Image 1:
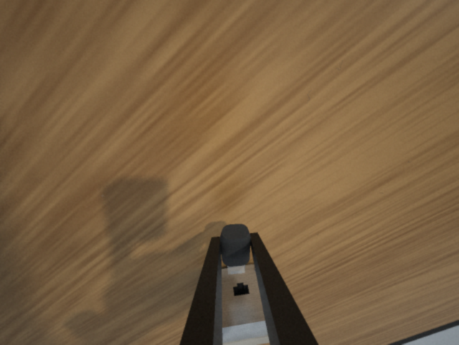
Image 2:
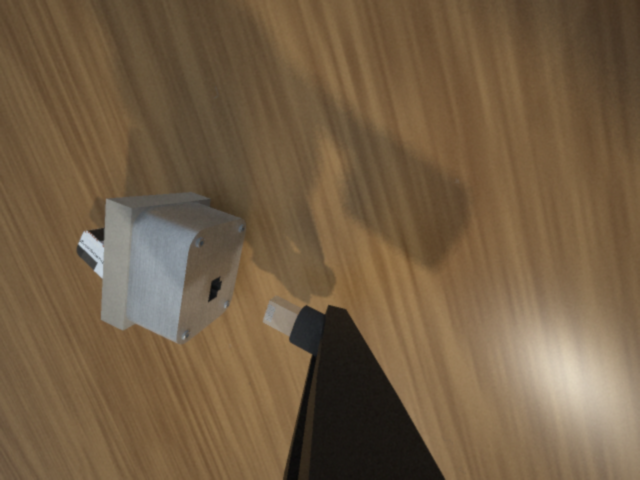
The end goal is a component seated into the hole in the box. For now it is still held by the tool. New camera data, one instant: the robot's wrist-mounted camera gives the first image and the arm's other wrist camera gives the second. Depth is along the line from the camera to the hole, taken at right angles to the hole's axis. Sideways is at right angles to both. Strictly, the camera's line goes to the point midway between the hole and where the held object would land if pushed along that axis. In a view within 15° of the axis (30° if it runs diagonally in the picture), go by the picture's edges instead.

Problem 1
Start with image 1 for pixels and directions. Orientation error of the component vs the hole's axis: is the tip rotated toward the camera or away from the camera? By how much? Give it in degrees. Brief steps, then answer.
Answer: If it were straight, the component would be seen about 31° from end-on
It's seen about 27° from end-on
Its rear end leans 31 - 27 = 4° toward the camera, so its tip points away from the camera
Final answer: Away, 4°

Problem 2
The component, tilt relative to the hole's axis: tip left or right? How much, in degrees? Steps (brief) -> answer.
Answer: Tip at [236, 269]
30 mm back along its center line: [235, 244]
If it were straight, that would be at [232, 241]
The difference has a component of 2.3 px right
At about 1.63 px/mm, that's 2.3 / 1.63 = 1.4 mm
Its rear end leans asin(1.4 / 30) = 3° that way, so its tip points left
Final answer: Left, 3°
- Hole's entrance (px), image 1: [241, 290]
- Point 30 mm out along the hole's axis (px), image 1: [238, 268]
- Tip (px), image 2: [269, 308]
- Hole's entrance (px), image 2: [214, 289]
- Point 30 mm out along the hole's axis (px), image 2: [269, 312]
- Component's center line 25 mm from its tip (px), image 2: [317, 333]
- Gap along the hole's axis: 29.4 mm
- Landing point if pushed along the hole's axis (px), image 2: [214, 285]
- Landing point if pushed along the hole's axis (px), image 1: [238, 290]
